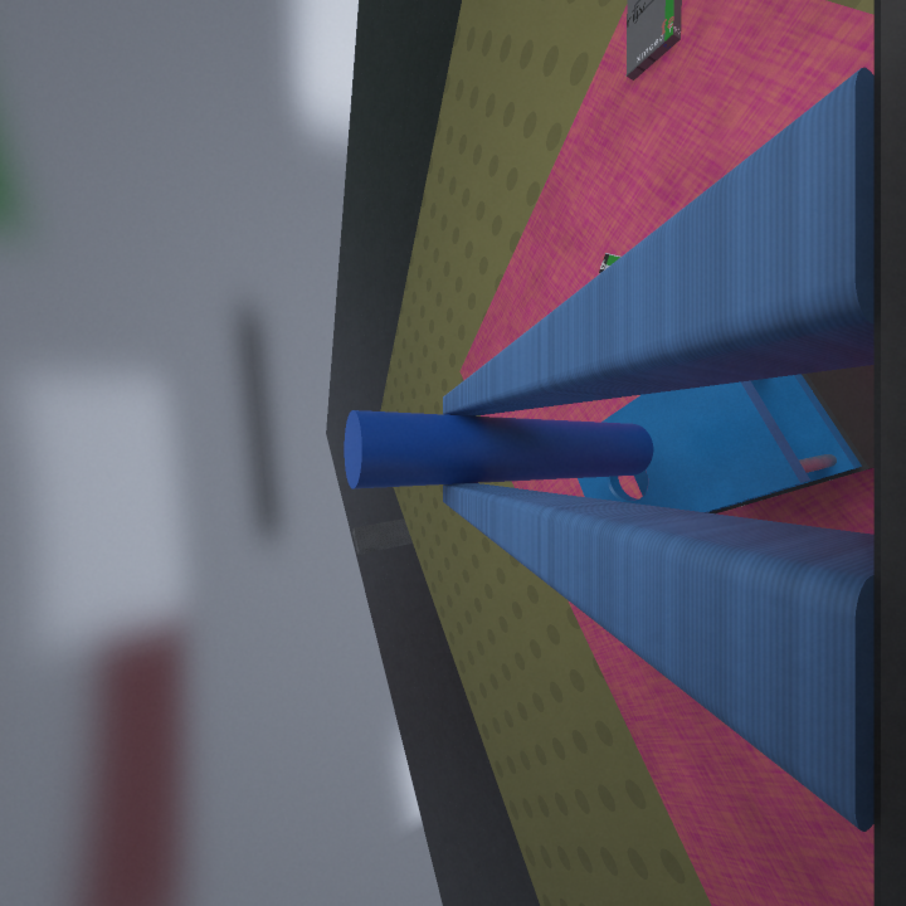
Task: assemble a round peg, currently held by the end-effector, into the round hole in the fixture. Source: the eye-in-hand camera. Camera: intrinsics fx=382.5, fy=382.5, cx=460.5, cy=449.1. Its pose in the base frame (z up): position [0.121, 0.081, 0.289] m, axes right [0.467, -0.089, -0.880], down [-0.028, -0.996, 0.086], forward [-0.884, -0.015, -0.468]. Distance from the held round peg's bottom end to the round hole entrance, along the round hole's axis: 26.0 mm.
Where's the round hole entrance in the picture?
[626, 478]
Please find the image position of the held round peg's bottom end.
[629, 449]
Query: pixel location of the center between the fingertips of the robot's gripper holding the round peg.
[455, 449]
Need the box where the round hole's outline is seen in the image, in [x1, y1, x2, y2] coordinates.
[608, 456, 646, 501]
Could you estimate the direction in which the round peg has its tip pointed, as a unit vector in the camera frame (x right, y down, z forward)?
[0.88, 0.00, 0.47]
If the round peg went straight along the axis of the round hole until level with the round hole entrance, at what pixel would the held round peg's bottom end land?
[672, 444]
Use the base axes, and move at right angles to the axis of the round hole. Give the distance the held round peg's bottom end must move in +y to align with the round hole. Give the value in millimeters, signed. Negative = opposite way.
-15
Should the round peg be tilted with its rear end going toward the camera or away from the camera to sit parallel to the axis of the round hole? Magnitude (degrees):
Away, 1 deg
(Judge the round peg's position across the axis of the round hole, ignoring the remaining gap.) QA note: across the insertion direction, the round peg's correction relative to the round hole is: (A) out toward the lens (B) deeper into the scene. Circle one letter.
B
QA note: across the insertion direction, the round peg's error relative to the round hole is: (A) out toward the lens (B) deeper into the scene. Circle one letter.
A
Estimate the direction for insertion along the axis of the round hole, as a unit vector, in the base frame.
[0.00, 0.00, -1.00]
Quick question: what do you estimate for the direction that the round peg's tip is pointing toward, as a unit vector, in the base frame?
[-0.01, -0.09, -1.00]
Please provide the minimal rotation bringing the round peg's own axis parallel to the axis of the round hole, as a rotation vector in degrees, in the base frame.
[5, 0, 0]
